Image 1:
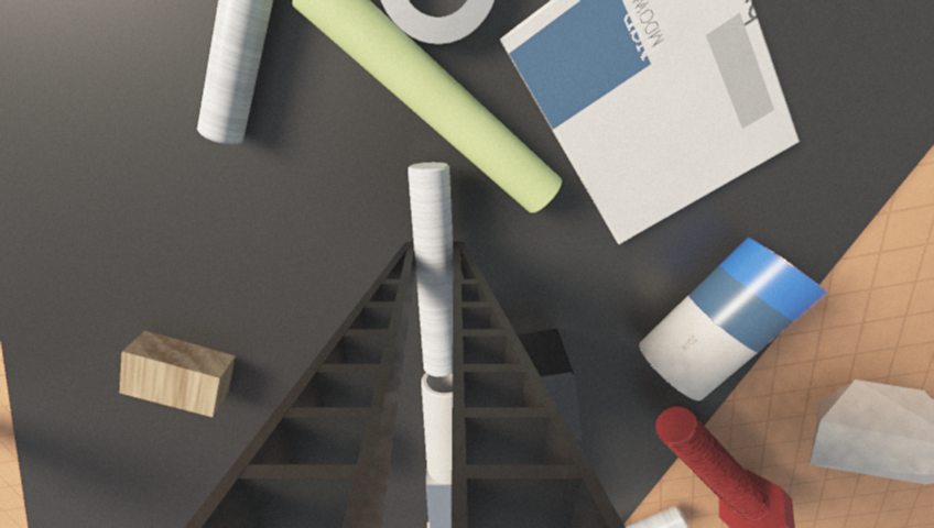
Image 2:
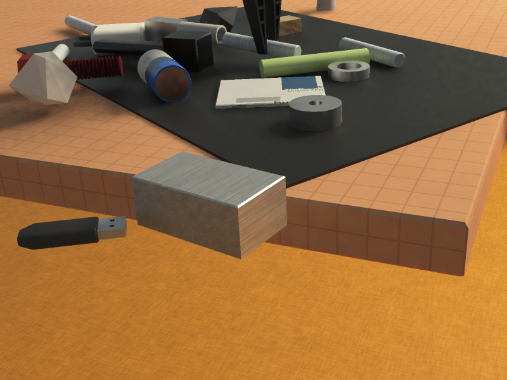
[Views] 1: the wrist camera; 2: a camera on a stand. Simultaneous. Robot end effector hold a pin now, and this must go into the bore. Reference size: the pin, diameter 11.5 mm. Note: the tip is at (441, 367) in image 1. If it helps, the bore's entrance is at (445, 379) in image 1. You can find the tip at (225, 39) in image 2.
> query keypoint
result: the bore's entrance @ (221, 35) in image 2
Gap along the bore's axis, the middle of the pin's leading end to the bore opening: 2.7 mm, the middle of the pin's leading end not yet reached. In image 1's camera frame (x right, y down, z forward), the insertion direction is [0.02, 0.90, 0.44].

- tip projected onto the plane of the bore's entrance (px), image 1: (441, 373)
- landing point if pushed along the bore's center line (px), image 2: (222, 38)
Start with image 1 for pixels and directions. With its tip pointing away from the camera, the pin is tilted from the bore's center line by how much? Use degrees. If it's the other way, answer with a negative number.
-4.0
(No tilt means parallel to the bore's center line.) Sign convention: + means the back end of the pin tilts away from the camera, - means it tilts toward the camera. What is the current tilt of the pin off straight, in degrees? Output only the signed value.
+4.0
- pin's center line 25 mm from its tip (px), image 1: (437, 301)
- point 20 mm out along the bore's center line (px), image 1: (443, 330)
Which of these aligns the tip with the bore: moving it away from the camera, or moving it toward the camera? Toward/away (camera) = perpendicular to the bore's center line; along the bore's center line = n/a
toward
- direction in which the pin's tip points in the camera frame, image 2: [-0.83, -0.26, 0.49]
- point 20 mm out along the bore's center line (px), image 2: (241, 37)
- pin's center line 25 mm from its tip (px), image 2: (251, 44)
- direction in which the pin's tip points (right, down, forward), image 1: [0.04, 0.92, 0.38]
